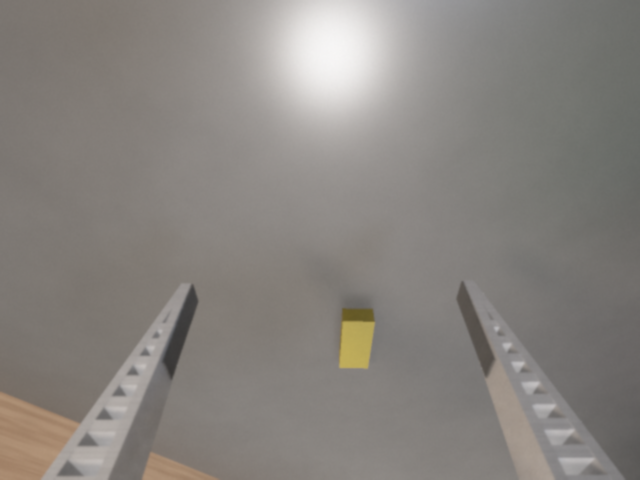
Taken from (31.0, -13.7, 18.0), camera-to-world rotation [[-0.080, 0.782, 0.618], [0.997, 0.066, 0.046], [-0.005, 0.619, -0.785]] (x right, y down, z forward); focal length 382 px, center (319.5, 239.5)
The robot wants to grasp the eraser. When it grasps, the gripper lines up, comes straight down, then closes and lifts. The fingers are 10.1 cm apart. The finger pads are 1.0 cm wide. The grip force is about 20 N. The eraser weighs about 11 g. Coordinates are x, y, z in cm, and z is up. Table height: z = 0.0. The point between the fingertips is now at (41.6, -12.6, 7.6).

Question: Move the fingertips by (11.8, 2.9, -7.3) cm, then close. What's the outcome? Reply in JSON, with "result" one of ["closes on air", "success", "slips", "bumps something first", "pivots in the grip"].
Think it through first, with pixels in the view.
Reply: Open fingertips: (281, 334) and (419, 333)
Their height above the table: 0.3 cm
Way in: clear.
The fingers overlap it by 0.9 cm from their tips.
Width at the pads: 2.1 cm
Once gripped, the pads press on it head-on.
Weight: about 11 g
Center of mass: (355, 339), 0.3 cm horizontally from the middle of where it's gripped
The pads can hold that.
Answer: {"result": "success"}

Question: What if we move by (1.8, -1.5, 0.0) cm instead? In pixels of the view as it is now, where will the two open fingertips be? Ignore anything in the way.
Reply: (165, 320) and (410, 317)

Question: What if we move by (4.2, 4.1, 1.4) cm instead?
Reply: (295, 389) and (532, 388)

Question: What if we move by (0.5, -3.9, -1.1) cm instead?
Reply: (107, 275) and (352, 273)

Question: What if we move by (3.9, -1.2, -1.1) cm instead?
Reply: (185, 331) and (400, 330)

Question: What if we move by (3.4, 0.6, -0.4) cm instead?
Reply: (221, 340) and (446, 338)

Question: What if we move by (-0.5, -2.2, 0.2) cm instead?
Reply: (133, 284) and (405, 281)

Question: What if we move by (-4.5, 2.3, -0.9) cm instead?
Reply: (255, 183) and (559, 179)
